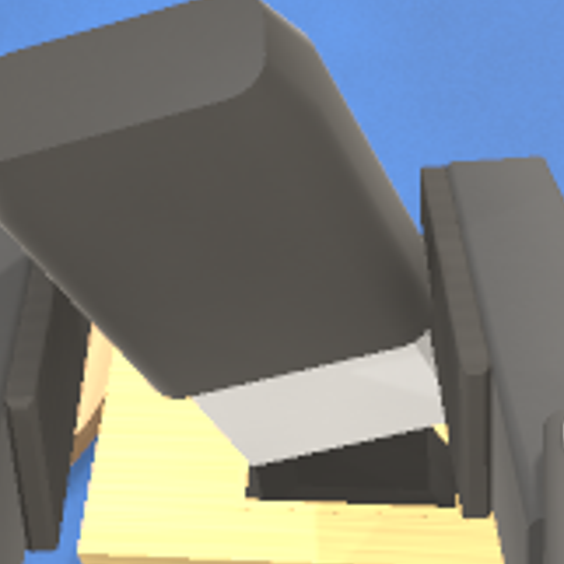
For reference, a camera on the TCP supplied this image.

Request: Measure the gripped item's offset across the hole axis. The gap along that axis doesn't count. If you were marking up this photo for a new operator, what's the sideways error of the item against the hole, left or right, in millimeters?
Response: Right, 1 mm

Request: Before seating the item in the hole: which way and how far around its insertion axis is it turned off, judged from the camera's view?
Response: counterclockwise 8.1°

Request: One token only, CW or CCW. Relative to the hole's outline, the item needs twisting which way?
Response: CW

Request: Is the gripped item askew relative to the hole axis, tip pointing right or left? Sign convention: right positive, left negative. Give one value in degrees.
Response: +15.2

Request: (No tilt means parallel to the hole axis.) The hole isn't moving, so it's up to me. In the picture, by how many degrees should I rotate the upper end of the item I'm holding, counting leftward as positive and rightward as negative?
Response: -15.2°

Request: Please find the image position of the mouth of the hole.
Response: [352, 460]

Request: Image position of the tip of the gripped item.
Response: [353, 401]

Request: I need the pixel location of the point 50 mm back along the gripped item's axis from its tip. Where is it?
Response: [130, 98]

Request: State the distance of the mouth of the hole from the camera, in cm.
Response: 16.3 cm

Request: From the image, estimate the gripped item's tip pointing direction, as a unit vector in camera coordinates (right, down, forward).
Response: [0.32, 0.63, 0.70]

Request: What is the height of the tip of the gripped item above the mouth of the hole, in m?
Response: 0.013 m

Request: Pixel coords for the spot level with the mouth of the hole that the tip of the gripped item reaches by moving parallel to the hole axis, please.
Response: [360, 463]

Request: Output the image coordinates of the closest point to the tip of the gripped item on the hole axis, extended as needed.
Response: [345, 398]
